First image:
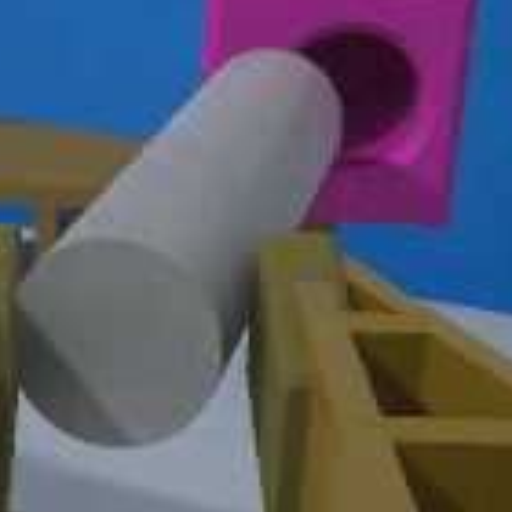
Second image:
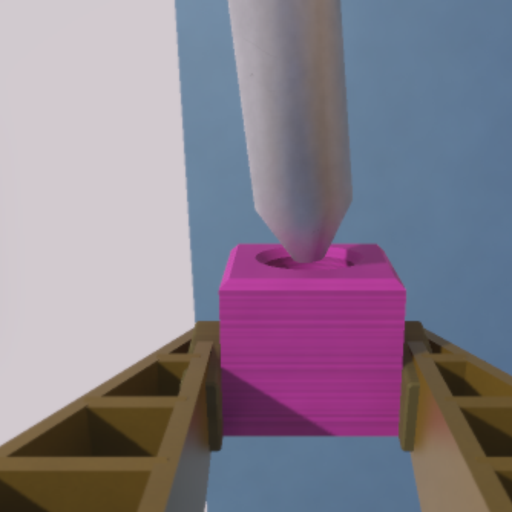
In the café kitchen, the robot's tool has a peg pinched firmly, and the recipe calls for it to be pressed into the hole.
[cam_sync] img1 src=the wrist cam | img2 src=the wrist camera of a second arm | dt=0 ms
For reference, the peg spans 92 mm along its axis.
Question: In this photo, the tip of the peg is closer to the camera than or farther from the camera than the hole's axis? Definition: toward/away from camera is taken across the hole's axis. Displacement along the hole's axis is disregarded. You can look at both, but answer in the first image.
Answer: Closer
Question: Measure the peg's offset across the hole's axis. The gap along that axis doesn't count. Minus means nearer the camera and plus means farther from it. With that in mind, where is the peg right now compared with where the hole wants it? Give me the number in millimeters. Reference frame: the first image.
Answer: -2.1 mm
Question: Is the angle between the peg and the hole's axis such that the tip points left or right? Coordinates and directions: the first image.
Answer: Right
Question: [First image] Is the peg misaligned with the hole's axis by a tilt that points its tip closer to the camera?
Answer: No
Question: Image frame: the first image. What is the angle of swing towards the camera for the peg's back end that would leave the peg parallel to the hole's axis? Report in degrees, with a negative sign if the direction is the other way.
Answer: -8
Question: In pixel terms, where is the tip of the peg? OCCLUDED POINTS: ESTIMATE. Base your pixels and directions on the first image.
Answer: [282, 103]
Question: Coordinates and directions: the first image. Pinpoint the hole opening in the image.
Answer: [350, 105]
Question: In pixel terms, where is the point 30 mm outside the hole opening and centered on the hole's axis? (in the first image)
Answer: [364, 193]
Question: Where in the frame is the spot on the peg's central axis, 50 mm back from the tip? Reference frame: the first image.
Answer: [209, 207]
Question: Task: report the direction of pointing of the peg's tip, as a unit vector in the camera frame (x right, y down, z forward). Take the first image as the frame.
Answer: [0.23, -0.35, 0.91]
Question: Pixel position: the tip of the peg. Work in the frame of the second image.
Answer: [308, 256]
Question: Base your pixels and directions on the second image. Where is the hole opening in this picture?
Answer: [309, 257]
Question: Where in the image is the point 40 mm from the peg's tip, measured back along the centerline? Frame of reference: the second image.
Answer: [286, 22]
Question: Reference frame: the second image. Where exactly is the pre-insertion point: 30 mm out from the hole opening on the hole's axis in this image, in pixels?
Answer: [311, 95]
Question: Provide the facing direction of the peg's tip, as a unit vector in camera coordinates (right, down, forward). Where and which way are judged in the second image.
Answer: [0.10, 0.86, 0.51]
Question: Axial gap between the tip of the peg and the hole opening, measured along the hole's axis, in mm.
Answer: 2.0 mm
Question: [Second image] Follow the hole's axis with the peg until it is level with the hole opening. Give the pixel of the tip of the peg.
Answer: [308, 267]
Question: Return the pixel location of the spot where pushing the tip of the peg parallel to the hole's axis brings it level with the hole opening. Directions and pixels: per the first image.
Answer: [281, 98]
